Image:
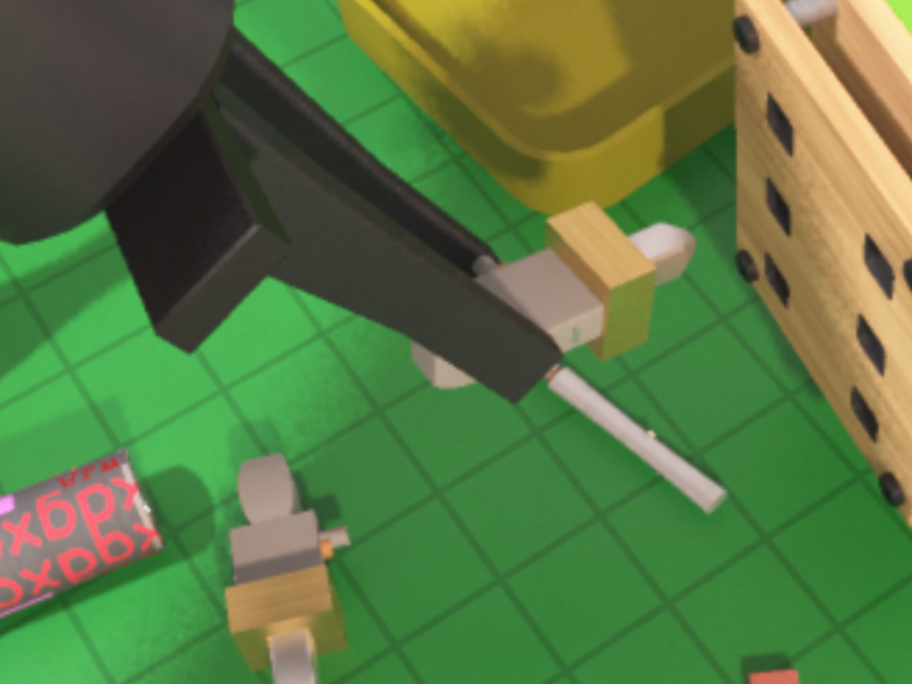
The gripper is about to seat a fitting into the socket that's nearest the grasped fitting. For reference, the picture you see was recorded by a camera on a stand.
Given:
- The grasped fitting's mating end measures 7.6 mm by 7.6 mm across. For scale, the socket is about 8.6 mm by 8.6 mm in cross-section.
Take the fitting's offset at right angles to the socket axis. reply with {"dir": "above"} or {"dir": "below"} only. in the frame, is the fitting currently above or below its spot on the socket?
{"dir": "above"}
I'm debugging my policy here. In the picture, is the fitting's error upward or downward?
Upward
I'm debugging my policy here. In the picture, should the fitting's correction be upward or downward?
Downward
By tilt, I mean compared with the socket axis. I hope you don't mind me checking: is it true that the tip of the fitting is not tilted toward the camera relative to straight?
Yes
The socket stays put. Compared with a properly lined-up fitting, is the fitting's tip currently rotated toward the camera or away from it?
The tip is rotated 15° away from the camera.
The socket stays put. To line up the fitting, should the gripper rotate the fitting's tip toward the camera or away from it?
Rotate the tip 15° toward the camera.
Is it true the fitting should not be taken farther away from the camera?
Yes
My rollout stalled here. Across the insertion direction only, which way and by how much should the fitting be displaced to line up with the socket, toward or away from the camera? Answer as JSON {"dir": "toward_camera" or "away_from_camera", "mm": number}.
{"dir": "toward_camera", "mm": 3}
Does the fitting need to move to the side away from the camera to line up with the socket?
No
